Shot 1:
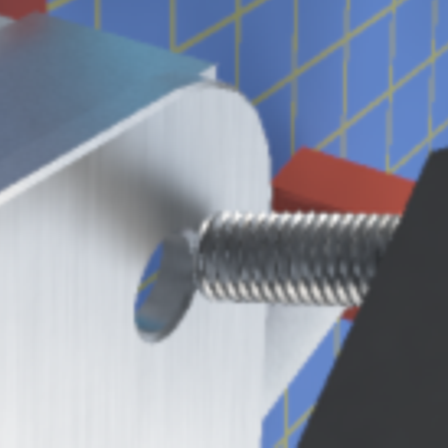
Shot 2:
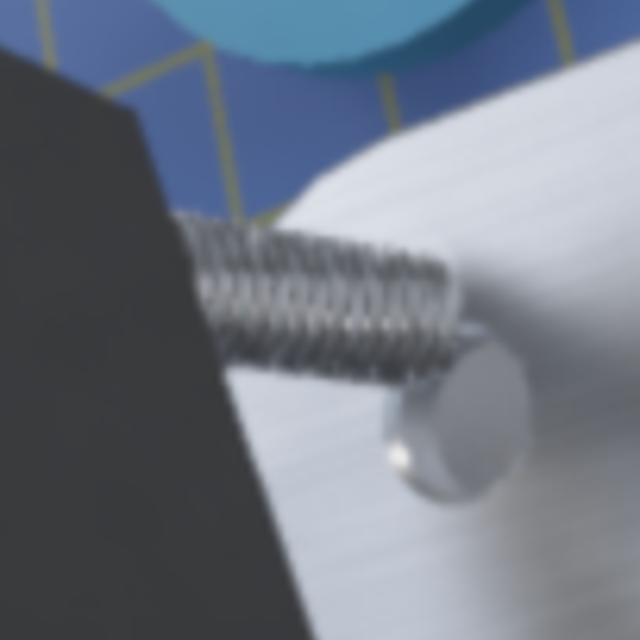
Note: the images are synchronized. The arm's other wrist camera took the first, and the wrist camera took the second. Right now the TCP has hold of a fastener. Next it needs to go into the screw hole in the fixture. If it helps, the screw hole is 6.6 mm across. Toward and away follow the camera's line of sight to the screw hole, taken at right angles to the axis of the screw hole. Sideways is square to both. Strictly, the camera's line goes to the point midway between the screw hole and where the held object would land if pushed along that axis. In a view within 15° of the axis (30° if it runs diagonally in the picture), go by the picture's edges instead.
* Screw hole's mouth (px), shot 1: (169, 285)
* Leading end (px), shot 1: (213, 256)
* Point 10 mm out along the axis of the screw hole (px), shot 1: (293, 332)
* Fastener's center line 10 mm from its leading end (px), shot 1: (338, 259)
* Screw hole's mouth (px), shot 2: (457, 413)
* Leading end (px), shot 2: (419, 321)
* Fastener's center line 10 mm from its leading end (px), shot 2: (227, 293)
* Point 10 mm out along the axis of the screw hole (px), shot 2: (313, 388)
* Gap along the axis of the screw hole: 0.9 mm
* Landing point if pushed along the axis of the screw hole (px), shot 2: (431, 324)
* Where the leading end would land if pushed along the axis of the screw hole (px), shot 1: (203, 252)

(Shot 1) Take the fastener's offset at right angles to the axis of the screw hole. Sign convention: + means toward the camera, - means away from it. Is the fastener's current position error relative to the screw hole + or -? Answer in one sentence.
The error is -.

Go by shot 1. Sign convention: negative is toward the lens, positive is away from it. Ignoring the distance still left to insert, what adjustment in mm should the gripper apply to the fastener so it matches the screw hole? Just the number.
-3.0

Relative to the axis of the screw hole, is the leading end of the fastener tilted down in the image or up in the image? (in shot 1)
Down

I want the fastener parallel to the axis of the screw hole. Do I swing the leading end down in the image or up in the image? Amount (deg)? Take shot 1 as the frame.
14 degrees up

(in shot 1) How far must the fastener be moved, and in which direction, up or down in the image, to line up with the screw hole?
2.7 mm down

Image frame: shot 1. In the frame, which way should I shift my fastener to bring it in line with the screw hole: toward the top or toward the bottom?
bottom
